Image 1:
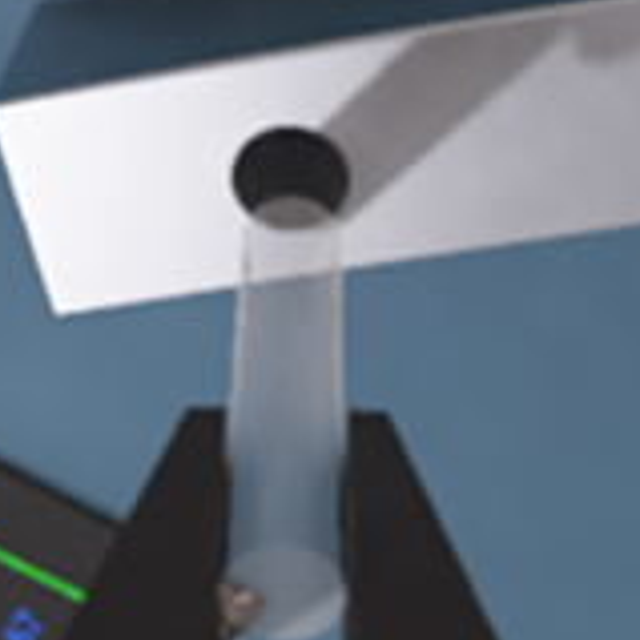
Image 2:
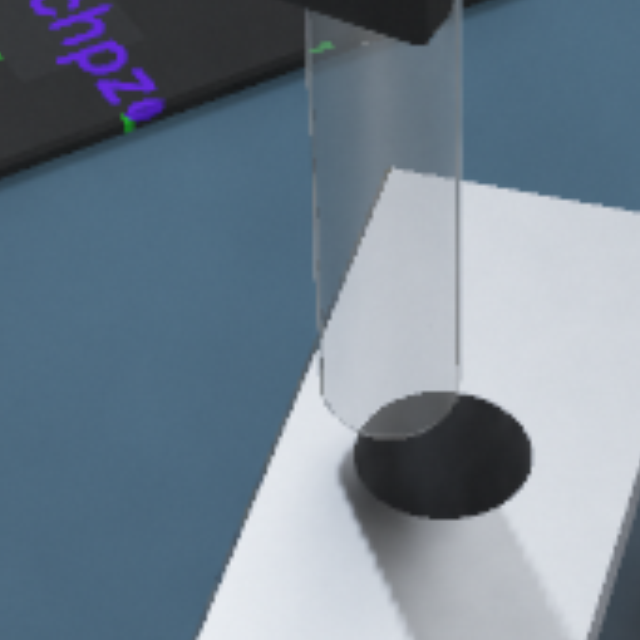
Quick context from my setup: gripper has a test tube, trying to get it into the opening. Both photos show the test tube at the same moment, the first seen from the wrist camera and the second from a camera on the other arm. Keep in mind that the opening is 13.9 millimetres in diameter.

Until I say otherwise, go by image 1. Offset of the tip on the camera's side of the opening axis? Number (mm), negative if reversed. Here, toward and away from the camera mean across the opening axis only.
-4
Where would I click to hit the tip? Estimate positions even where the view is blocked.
(291, 234)
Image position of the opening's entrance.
(289, 179)
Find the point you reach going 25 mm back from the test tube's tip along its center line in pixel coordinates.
(288, 356)
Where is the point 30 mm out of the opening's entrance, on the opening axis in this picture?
(271, 319)
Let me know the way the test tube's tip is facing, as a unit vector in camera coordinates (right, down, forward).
[0.02, -0.55, 0.83]
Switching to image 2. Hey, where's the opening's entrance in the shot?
(443, 454)
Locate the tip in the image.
(389, 392)
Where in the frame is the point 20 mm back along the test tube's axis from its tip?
(386, 204)
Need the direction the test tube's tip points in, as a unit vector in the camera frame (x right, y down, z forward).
[0.05, 0.71, 0.71]
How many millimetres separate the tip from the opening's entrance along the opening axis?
5 mm
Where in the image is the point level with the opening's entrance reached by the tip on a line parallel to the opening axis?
(389, 439)
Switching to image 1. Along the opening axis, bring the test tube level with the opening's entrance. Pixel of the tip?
(293, 213)
